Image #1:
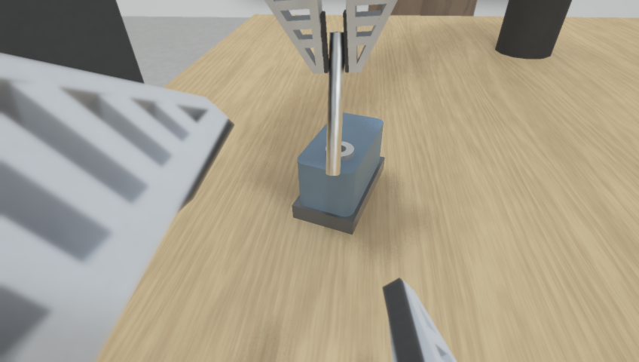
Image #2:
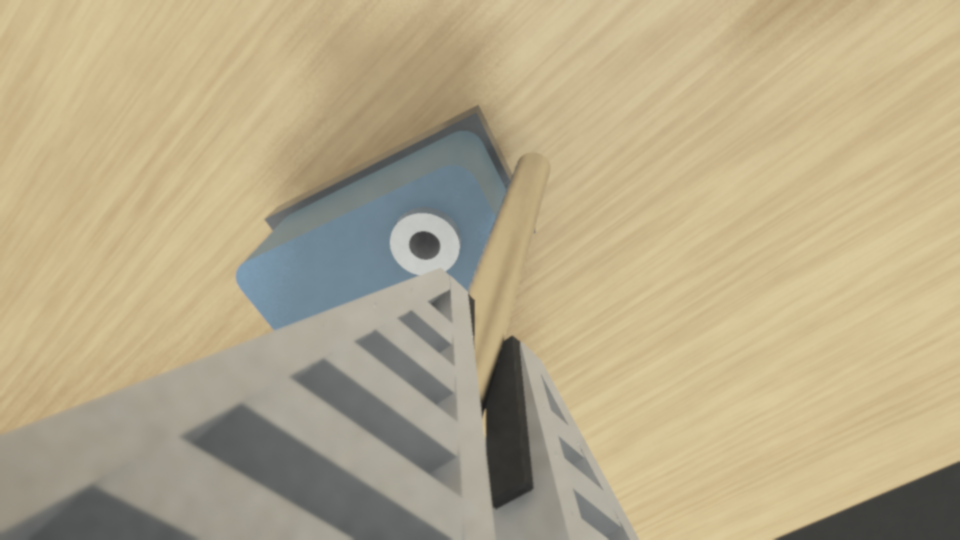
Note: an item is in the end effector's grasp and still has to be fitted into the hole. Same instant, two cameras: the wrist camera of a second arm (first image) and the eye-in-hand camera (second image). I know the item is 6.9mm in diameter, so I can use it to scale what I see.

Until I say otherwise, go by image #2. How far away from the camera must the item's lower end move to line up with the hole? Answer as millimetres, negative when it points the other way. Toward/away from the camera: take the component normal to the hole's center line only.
+23.7
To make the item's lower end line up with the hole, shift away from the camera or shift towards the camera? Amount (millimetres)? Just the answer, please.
Away, 23.7 mm
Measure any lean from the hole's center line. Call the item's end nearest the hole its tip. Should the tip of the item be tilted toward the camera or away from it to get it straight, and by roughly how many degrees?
Away from the camera, 11°
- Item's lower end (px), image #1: [332, 173]
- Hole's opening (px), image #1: [339, 148]
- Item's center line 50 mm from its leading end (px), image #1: [336, 62]
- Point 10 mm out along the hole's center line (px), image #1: [340, 132]
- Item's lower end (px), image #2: [533, 168]
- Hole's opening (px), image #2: [424, 245]
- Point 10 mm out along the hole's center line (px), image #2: [418, 266]
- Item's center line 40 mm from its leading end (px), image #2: [490, 296]
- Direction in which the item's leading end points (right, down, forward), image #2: [0.23, -0.60, 0.77]
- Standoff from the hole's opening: 5.7 mm
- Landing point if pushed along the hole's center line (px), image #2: [532, 159]
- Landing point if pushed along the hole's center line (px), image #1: [332, 182]
